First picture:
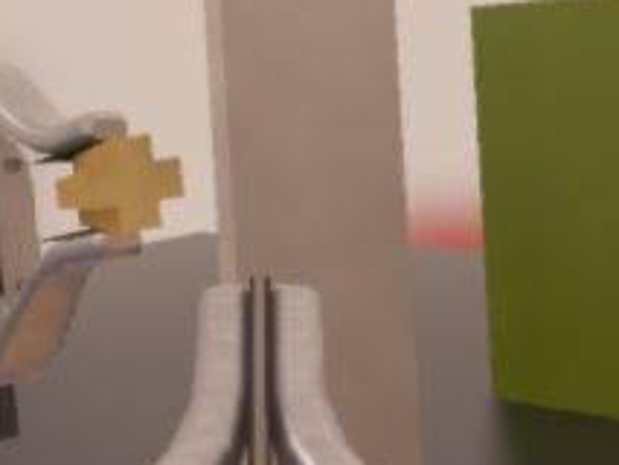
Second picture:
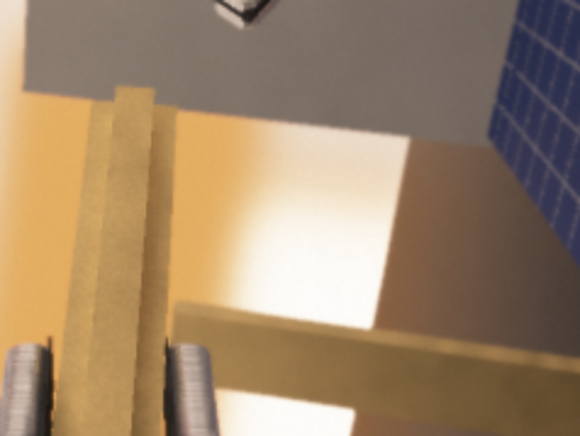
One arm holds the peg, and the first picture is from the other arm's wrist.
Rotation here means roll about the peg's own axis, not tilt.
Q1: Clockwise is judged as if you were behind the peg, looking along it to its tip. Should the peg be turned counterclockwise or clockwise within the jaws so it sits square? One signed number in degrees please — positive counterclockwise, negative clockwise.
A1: 1
